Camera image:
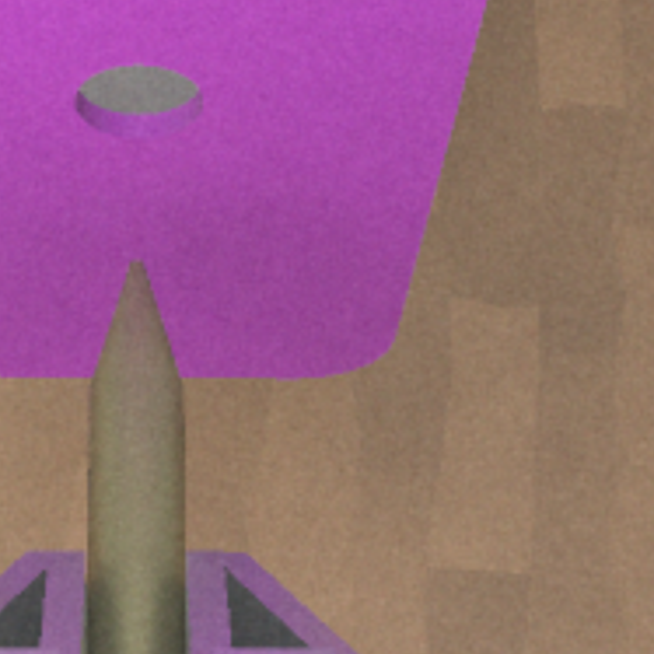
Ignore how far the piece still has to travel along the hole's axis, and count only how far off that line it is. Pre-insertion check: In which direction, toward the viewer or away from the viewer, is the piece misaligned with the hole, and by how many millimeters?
Toward the viewer, 0.6 mm

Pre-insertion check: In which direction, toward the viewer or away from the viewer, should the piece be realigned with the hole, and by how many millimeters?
Away from the viewer, 0.6 mm

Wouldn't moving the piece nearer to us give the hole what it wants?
No
